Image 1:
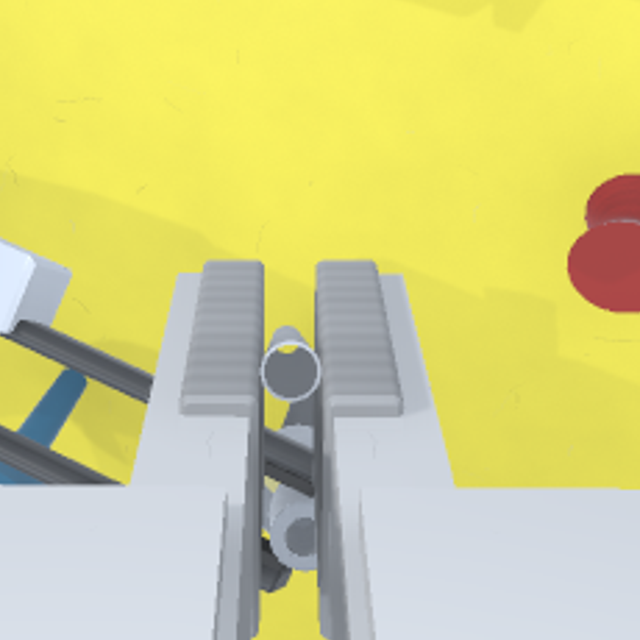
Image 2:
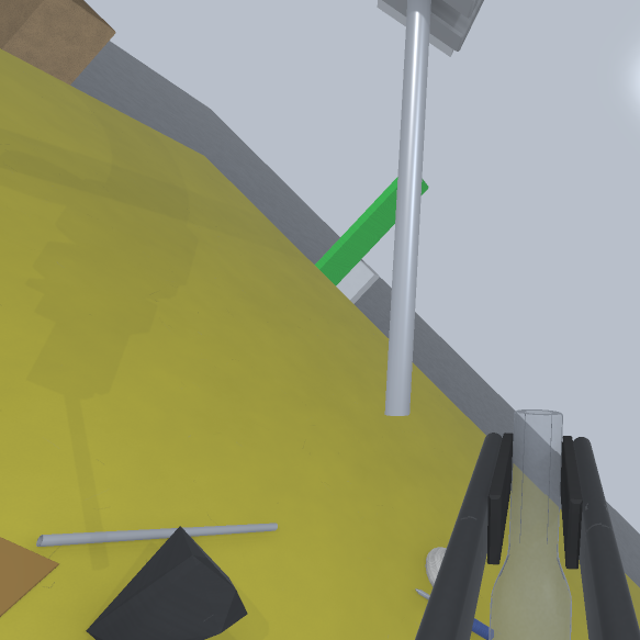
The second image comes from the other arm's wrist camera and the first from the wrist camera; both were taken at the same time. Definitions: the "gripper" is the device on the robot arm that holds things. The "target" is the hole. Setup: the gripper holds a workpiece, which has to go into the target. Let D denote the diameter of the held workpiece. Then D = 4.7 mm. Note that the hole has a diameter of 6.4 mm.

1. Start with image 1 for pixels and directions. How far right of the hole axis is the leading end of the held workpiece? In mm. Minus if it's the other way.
-3.0

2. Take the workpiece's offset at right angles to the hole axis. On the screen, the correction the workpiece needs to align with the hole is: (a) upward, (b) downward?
(b) downward

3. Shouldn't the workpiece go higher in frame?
No
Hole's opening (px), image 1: [304, 537]
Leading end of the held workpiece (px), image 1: [286, 340]
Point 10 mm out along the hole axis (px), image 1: [305, 547]
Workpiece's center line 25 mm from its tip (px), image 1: [287, 344]
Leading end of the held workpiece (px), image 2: [397, 414]
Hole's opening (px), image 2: [538, 412]
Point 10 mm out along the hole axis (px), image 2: [540, 369]
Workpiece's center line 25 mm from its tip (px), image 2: [404, 289]
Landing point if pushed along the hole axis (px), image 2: [397, 415]
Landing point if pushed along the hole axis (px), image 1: [286, 340]
